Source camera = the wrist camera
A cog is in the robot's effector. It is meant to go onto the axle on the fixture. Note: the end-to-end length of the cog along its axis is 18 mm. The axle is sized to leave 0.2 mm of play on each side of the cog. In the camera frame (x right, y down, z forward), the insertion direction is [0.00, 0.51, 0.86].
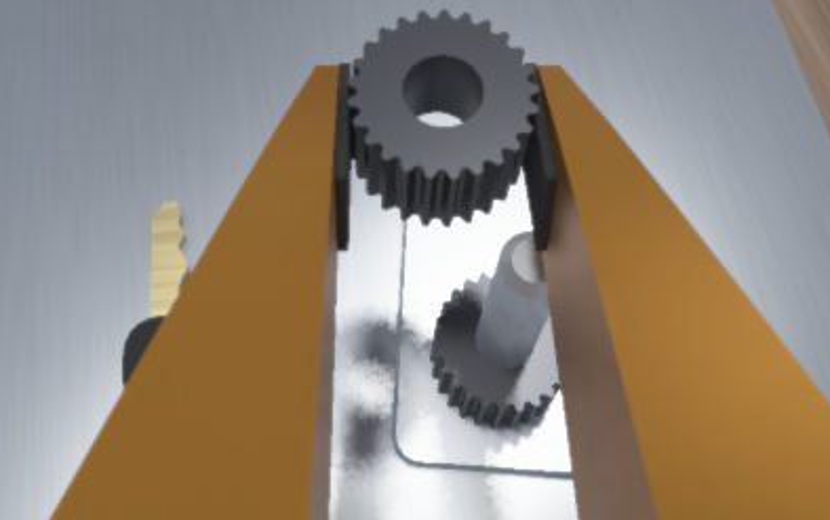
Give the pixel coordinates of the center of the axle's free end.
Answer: (535, 260)
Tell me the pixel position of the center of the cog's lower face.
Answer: (437, 145)
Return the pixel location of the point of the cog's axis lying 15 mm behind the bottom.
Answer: (442, 99)
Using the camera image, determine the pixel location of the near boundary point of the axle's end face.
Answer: (530, 282)
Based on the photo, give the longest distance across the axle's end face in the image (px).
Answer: 48 px
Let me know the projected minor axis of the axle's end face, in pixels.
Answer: 44 px
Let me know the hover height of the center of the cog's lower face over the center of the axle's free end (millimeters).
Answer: 7.5 mm
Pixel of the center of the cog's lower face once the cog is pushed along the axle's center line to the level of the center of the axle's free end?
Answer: (435, 165)
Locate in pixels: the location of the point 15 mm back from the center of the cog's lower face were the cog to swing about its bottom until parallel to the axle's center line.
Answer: (442, 100)
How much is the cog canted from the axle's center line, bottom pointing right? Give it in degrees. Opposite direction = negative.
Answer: 0
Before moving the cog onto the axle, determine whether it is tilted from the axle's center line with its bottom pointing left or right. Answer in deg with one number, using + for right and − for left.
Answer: 0
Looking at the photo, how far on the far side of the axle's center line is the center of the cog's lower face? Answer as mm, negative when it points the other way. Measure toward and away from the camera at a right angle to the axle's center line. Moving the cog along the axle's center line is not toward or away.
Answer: +11.1
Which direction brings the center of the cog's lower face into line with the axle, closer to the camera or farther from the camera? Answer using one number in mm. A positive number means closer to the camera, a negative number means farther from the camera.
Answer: +11.1
